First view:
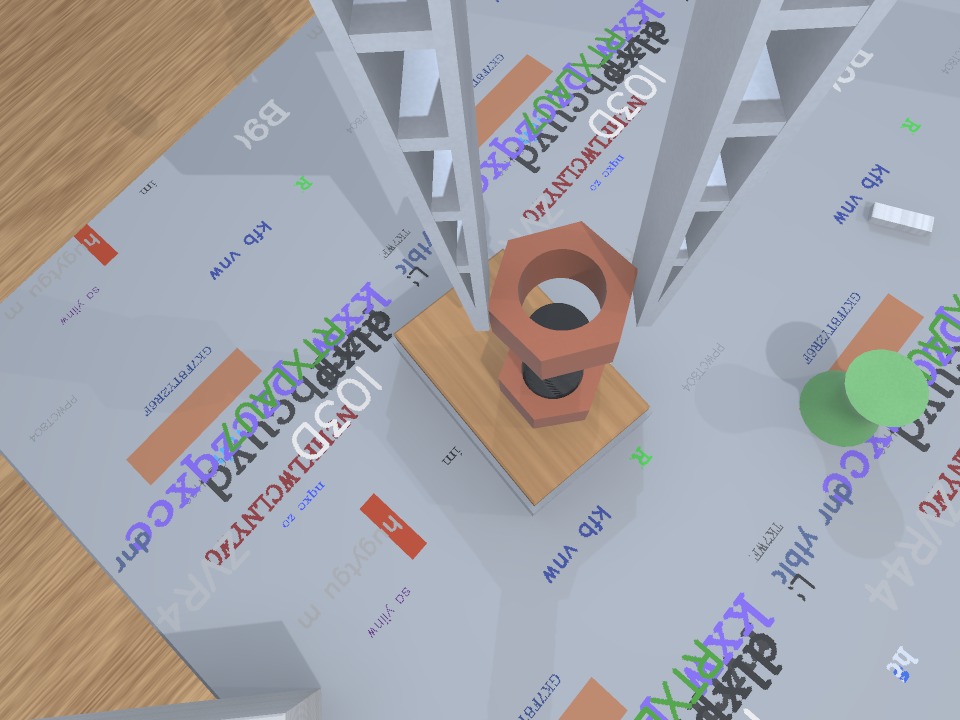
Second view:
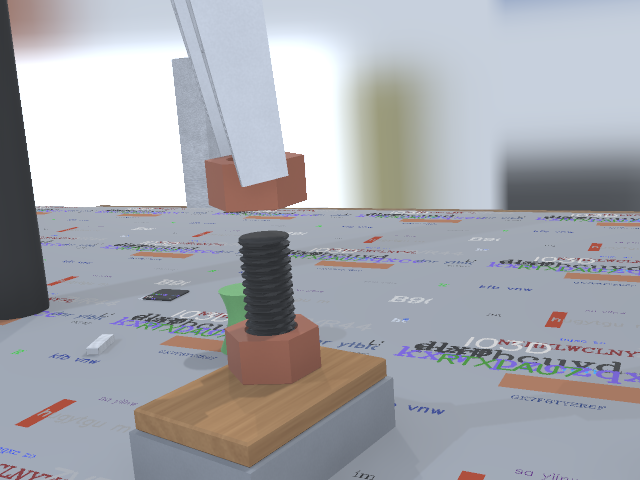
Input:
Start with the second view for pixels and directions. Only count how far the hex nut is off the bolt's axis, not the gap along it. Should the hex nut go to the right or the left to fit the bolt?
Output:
It should go to the right.
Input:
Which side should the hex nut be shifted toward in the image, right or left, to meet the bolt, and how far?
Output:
Right, 1.1 mm
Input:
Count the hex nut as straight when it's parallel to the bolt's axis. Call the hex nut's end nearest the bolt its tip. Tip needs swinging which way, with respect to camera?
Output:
Toward the camera.
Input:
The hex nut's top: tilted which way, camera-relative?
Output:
Toward the camera.
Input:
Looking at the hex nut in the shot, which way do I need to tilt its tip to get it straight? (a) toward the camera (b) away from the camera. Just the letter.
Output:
a
